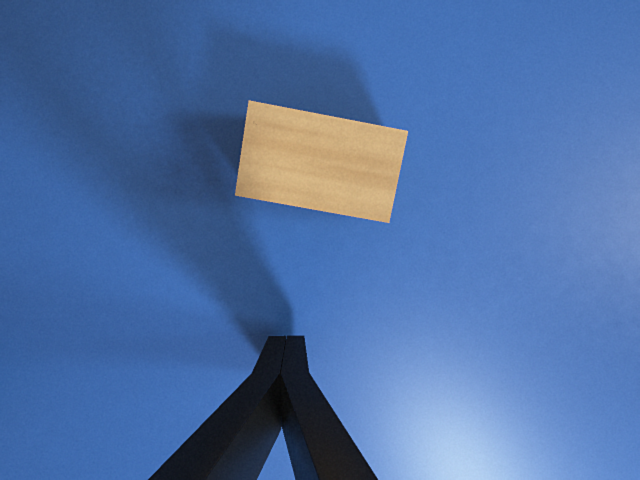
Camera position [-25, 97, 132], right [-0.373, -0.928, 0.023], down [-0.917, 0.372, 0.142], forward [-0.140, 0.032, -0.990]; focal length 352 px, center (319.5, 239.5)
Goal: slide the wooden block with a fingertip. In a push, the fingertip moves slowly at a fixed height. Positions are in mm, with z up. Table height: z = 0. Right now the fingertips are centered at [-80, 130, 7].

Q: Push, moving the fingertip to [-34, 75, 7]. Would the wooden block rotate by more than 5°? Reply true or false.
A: true

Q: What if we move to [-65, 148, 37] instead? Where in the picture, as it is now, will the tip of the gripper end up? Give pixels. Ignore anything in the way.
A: [202, 387]

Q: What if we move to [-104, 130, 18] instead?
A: [310, 432]

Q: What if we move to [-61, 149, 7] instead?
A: [219, 333]
